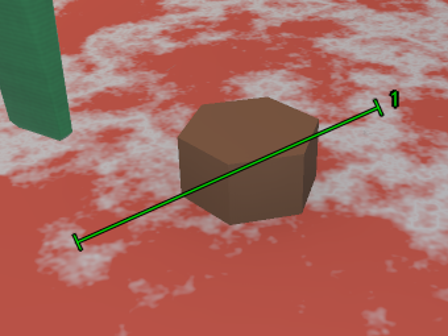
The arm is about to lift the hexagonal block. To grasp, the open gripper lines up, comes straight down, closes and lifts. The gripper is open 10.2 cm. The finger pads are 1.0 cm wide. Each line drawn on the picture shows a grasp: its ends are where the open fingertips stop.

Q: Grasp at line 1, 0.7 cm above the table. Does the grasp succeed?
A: Yes
